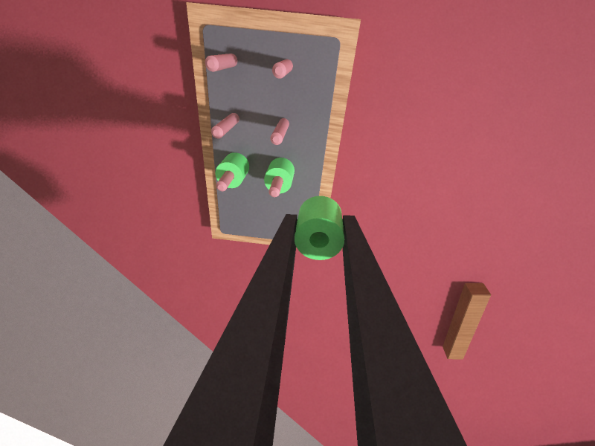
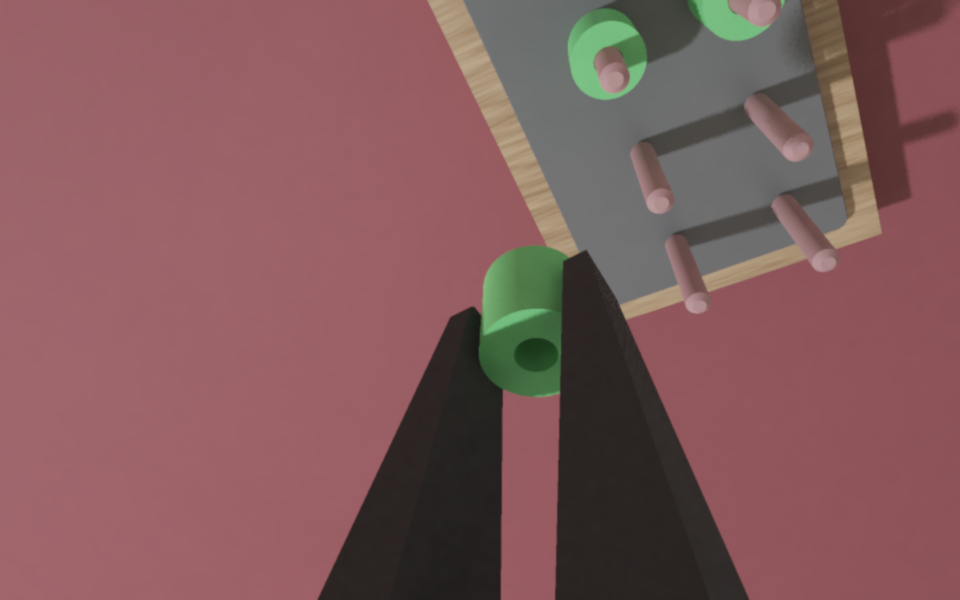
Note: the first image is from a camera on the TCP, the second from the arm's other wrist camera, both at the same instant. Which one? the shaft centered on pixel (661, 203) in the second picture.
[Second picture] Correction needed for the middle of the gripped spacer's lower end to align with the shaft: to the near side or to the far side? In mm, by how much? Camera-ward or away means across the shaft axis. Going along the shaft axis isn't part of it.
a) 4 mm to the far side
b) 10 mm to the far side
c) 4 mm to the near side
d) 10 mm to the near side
b
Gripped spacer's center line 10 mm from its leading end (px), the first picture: (319, 227)
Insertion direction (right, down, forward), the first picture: [0.08, -0.54, 0.84]
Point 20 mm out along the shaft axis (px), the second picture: (676, 243)
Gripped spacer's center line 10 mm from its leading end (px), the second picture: (534, 321)
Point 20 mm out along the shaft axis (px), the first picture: (269, 152)
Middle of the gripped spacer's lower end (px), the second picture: (533, 287)
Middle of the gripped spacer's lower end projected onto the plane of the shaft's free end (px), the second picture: (535, 189)
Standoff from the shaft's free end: 44 mm
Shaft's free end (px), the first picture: (276, 139)
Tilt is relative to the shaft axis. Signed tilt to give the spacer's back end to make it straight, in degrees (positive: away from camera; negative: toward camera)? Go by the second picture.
-2.9°
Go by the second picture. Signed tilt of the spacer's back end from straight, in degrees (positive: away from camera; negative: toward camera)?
+2.9°
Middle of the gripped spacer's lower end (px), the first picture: (320, 215)
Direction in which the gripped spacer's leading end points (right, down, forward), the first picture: [0.09, -0.50, 0.86]
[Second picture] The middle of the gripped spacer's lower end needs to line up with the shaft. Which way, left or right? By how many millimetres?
Right, 28 mm
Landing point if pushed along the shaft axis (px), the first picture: (320, 173)
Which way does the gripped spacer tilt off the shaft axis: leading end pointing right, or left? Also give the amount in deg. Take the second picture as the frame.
Left, 1.3°
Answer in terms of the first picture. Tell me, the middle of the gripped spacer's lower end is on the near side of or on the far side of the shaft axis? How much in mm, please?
Far side, 12 mm
